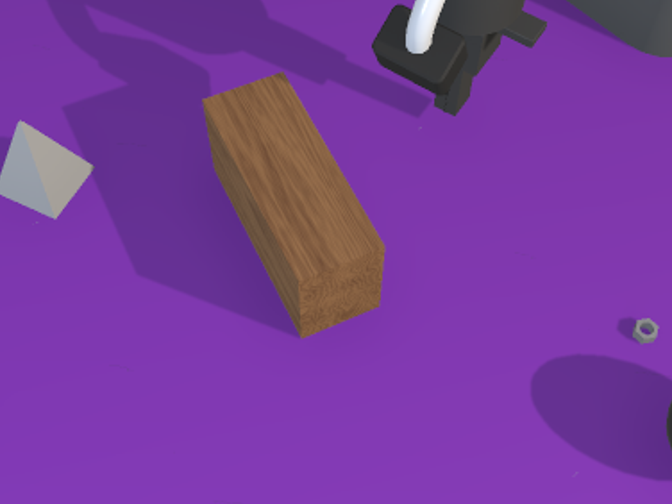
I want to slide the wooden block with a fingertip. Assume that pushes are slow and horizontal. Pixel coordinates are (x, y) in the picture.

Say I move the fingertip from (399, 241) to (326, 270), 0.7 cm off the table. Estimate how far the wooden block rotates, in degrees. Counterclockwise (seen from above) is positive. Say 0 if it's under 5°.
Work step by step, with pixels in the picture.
In the picture, it goes mostly left.
The center of mass is at (292, 204). Projected to the push's height, it's at (293, 230).
The push's line passes below the center of mass.
Pushing left, below the center of mass, turns it clockwise.
Answer: -29
